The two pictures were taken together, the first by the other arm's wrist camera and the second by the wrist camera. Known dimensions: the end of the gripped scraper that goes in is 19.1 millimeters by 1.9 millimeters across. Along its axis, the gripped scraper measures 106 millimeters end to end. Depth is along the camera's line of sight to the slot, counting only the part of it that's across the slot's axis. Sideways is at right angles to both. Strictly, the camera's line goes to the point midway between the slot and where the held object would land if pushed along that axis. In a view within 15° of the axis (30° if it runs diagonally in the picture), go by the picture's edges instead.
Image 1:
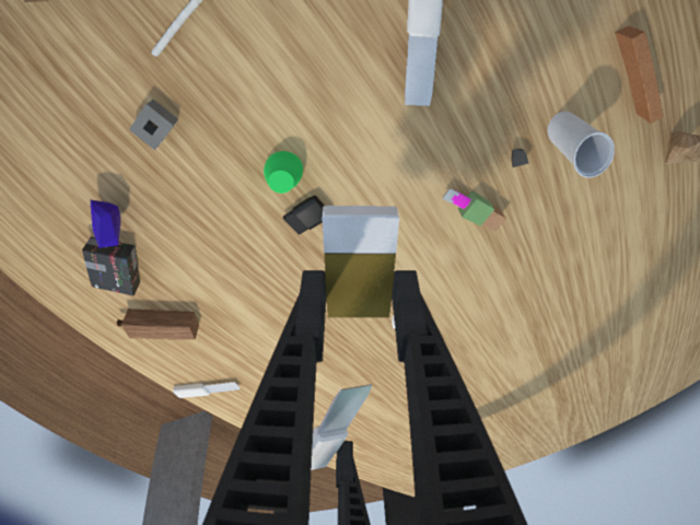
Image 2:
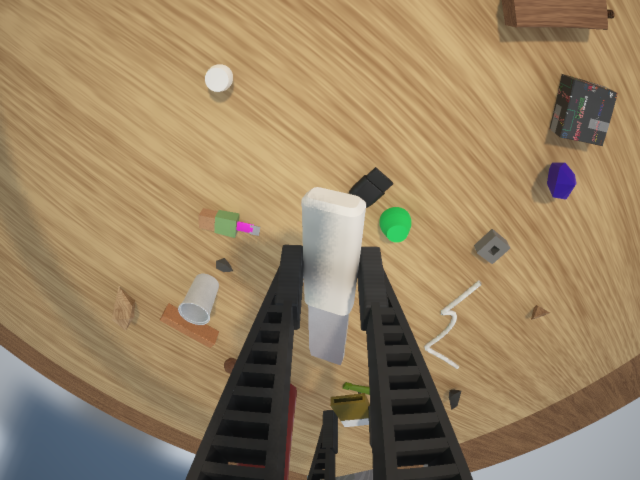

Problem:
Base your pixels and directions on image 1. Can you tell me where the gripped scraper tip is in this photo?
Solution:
(356, 387)
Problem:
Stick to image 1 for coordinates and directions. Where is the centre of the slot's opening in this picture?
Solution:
(358, 311)
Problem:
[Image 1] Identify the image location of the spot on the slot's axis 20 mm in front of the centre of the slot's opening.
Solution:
(357, 343)
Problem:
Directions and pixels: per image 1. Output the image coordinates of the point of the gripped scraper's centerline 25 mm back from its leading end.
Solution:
(343, 410)
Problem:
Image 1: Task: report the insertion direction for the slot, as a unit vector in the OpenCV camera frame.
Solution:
[0.00, -0.78, -0.63]
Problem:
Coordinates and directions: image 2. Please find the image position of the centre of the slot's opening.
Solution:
(347, 399)
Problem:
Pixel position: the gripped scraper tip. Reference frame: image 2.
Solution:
(326, 359)
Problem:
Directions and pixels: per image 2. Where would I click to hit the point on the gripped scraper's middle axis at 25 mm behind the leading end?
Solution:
(327, 335)
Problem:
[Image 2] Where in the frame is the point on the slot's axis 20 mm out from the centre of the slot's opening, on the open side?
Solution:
(340, 387)
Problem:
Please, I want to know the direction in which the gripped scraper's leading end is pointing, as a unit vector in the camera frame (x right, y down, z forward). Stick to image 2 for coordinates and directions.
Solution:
[-0.01, 0.75, 0.66]
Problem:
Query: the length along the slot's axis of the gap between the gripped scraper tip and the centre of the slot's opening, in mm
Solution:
55.9
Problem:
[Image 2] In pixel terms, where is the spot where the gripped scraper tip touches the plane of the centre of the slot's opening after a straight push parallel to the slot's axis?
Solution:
(347, 399)
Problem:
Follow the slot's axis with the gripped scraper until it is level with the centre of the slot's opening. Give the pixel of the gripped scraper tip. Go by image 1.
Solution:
(358, 311)
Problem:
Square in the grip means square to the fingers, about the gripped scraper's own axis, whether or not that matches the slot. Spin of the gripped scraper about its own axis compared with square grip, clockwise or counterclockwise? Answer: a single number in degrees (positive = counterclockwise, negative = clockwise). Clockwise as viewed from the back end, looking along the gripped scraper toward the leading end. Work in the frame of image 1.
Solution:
-21
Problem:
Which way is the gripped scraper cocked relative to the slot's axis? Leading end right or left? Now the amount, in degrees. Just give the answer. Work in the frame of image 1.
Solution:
16° right
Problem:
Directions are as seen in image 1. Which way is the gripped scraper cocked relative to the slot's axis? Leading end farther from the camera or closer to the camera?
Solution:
Farther
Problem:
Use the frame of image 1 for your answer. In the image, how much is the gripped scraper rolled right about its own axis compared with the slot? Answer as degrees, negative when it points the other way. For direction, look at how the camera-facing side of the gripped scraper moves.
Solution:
21
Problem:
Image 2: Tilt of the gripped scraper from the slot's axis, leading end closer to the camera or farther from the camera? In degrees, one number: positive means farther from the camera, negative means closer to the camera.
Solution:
8
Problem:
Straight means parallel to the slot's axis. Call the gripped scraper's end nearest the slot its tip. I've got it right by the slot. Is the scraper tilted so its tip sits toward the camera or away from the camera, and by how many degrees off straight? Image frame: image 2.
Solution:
Tip away from the camera, 8°
